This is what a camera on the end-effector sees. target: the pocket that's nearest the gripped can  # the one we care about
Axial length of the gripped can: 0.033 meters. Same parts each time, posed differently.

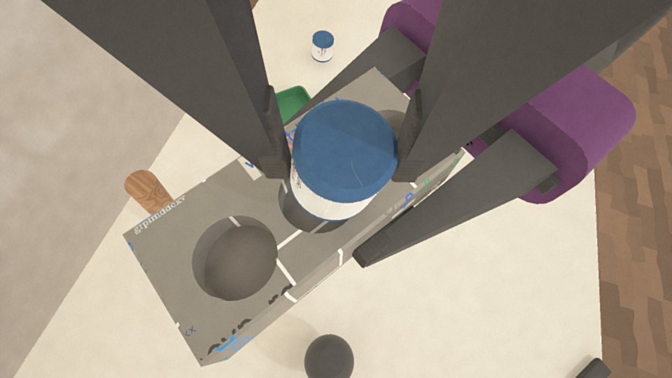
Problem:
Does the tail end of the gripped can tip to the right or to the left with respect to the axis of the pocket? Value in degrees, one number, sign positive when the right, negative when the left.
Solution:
7.9
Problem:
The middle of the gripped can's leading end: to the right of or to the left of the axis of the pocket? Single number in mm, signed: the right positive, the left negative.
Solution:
5.4
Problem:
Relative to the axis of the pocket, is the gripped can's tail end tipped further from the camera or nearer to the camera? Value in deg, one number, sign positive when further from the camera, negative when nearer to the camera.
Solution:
-5.6
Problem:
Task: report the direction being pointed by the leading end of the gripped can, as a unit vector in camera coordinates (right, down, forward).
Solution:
[-0.15, 0.29, 0.94]
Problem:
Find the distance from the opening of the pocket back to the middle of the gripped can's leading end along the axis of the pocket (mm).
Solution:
12.4

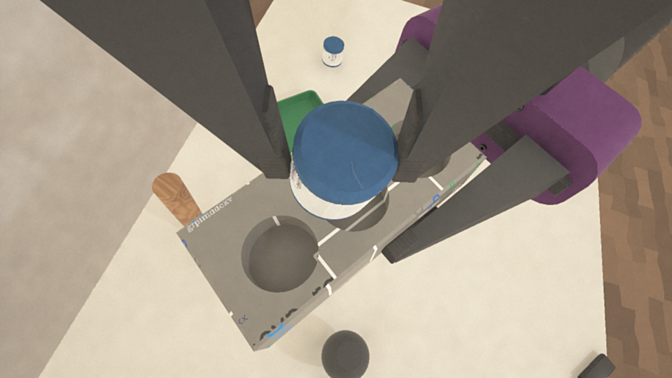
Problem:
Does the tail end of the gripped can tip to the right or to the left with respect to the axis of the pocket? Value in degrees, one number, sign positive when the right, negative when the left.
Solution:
9.5
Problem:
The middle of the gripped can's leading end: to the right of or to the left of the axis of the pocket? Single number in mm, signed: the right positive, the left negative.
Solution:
-8.9
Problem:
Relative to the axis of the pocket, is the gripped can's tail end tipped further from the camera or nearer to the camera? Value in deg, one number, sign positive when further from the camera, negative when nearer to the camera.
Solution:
-6.7
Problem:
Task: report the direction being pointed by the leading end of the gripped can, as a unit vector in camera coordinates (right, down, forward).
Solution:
[-0.16, 0.26, 0.95]
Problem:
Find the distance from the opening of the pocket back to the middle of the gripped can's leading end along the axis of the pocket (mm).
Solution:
24.6

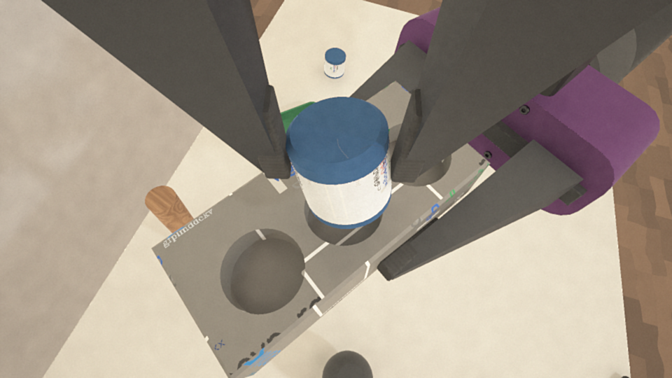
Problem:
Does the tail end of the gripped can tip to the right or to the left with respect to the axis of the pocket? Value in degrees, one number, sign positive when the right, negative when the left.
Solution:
-7.5
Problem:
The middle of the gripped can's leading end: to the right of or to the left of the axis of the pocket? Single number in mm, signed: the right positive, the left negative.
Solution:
2.2
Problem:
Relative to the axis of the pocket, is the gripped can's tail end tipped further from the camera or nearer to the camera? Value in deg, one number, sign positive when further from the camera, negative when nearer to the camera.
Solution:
10.8
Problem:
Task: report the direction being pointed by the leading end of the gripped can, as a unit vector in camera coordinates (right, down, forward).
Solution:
[0.15, 0.57, 0.81]
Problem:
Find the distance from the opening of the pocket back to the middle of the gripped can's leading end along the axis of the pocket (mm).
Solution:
14.6
